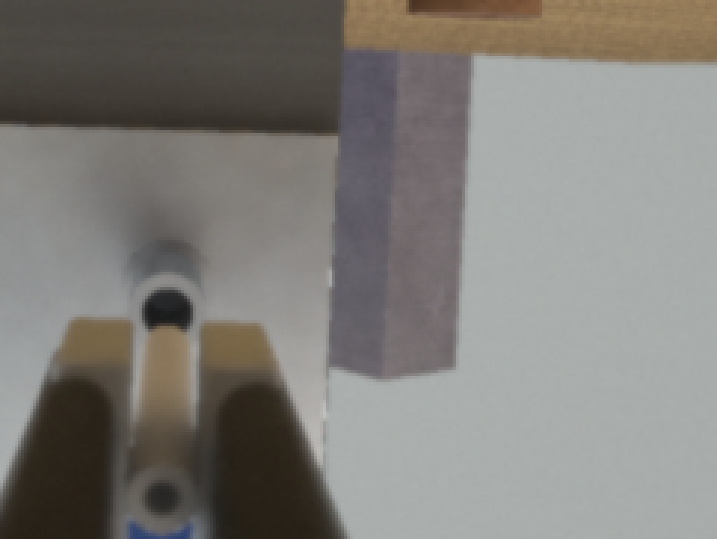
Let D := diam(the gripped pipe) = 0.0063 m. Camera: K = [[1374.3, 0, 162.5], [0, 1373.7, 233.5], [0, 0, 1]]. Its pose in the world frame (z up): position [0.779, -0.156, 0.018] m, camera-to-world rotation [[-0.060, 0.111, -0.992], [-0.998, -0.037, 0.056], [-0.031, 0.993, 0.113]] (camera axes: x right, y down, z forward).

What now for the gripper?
It's lined up and straight, so push it straight in.
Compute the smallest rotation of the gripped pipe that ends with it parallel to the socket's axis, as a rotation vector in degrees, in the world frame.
[0, 0, 0]
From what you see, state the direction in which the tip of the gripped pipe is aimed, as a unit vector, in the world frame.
[-1.00, 0.05, 0.00]
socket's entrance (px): [167, 313]
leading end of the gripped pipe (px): [166, 348]
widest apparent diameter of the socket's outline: 51 px
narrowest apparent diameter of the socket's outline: 50 px
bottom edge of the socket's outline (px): [167, 338]
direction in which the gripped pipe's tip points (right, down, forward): [0.01, -0.11, 0.99]
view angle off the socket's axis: 9.8°
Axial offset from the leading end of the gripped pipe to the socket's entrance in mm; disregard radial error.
Hard to tell when looking along the axis: roughly 10 to 32 mm. A look from the side would settle it.
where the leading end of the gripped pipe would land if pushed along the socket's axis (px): [166, 315]
